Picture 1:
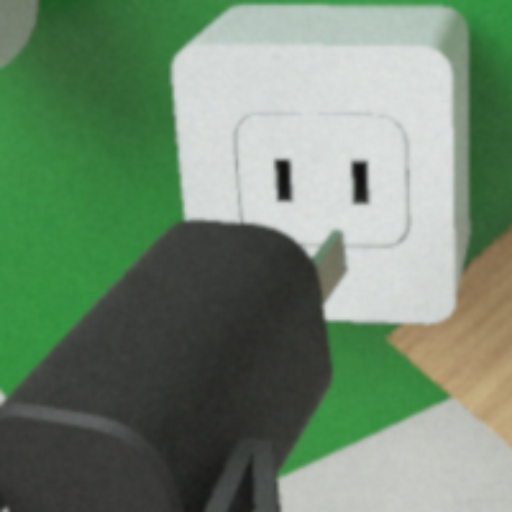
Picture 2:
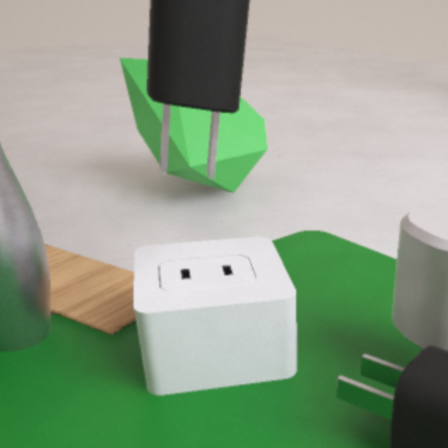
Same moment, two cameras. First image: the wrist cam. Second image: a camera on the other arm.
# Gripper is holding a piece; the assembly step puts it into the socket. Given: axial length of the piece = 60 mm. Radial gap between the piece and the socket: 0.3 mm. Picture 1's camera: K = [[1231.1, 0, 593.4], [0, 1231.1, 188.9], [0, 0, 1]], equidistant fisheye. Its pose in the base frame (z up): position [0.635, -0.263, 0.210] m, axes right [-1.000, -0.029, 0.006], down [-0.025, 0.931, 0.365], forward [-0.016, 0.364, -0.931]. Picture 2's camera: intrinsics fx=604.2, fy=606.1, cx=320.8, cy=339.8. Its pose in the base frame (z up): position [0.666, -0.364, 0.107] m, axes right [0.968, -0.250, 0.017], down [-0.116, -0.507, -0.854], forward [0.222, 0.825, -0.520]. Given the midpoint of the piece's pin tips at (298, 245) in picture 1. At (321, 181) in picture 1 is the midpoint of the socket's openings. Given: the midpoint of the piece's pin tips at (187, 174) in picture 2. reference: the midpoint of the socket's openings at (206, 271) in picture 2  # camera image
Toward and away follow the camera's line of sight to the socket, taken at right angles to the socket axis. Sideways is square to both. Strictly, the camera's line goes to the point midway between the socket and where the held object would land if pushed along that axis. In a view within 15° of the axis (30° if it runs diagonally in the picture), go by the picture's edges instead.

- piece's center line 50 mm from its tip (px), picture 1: (130, 466)
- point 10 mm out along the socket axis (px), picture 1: (309, 205)
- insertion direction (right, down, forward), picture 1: [-0.01, -0.36, 0.93]
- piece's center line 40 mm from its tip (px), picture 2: (198, 10)
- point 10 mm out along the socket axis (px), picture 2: (203, 241)
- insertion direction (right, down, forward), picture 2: [-0.02, 0.85, 0.52]
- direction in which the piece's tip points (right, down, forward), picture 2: [-0.16, 0.90, 0.41]
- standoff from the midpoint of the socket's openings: 30.9 mm
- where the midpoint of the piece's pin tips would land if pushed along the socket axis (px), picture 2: (197, 276)
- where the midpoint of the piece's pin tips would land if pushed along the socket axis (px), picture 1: (339, 166)
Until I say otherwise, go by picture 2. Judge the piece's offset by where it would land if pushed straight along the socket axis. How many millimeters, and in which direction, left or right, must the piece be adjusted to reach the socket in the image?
3.0 mm, right
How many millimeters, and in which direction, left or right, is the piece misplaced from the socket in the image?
3.0 mm, left
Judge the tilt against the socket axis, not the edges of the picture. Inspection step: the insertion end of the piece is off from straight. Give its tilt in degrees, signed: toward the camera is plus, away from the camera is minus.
5°
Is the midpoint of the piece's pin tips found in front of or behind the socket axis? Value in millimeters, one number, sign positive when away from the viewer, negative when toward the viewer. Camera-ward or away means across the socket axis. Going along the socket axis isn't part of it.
-2.8
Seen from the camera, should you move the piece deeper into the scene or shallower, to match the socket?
Deeper
